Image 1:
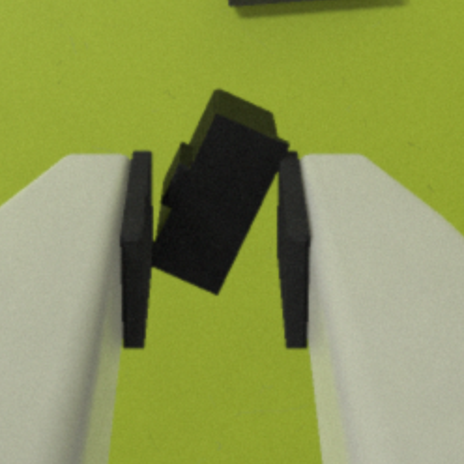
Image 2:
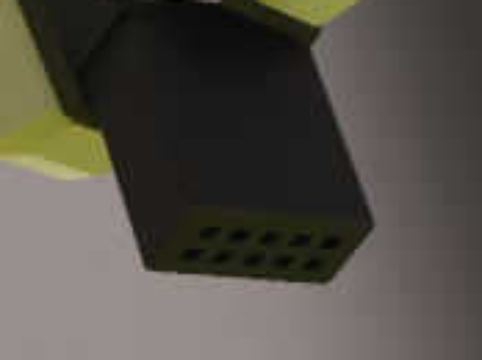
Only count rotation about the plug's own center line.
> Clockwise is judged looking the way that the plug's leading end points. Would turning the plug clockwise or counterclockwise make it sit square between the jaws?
Counterclockwise
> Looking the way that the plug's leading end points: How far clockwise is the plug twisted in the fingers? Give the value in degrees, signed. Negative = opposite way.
+25
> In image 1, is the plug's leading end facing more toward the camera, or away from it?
Away
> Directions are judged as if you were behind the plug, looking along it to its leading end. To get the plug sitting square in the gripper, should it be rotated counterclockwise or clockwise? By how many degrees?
Counterclockwise, 25°
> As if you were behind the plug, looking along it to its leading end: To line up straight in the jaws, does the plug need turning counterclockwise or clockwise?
Counterclockwise
